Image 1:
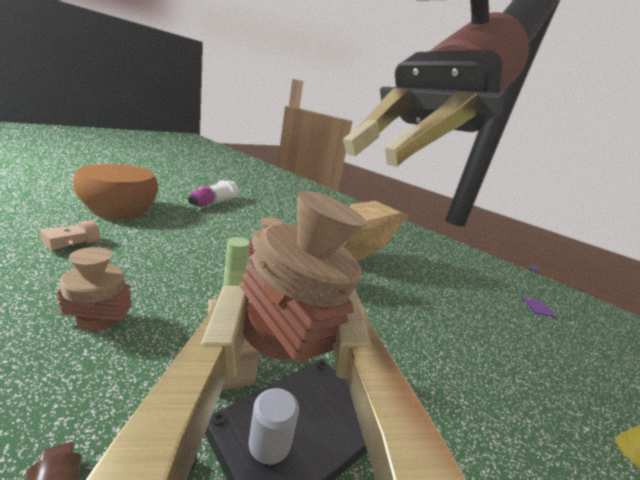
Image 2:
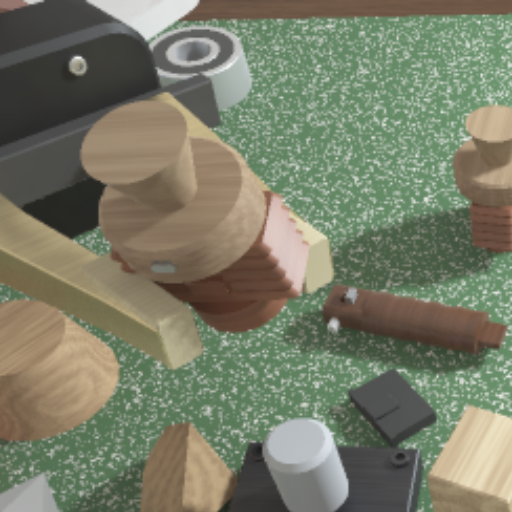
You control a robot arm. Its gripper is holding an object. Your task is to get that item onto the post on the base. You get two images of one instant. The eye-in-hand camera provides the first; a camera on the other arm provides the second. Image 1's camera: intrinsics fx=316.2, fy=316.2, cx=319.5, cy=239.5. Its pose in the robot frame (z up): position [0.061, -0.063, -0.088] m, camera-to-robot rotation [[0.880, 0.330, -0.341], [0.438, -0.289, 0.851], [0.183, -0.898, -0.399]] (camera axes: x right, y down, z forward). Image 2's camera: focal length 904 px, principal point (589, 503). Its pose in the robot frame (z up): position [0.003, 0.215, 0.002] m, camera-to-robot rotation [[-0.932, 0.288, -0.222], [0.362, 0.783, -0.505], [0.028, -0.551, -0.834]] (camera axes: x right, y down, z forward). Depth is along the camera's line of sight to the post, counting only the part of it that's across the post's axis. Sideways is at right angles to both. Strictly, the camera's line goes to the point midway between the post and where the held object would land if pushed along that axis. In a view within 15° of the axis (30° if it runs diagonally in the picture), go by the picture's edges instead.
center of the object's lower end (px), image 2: (244, 292)
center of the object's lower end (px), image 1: (276, 332)
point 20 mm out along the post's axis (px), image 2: (279, 398)
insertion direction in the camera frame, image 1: [-0.18, 0.90, 0.40]

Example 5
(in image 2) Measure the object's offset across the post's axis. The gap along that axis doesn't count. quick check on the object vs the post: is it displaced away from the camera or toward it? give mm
away from the camera, 11.2 mm
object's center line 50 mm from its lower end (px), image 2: (139, 148)
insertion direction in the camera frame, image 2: [-0.03, 0.55, 0.83]

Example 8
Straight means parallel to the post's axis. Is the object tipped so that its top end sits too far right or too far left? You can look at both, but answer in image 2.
left

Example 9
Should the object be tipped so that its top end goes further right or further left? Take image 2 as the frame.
right
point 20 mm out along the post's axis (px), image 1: (283, 373)

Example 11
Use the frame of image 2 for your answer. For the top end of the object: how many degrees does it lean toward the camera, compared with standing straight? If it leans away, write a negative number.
+6°

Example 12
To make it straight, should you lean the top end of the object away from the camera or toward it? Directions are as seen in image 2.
away
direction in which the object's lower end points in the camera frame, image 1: [-0.39, 0.85, 0.35]
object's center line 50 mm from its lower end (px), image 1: (329, 213)
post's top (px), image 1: (277, 404)
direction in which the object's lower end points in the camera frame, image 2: [0.10, 0.40, 0.91]
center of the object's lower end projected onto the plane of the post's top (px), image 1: (261, 422)
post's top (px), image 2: (296, 441)
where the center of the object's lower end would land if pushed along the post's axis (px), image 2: (291, 413)

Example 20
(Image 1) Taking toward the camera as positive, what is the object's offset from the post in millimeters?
9.9 mm
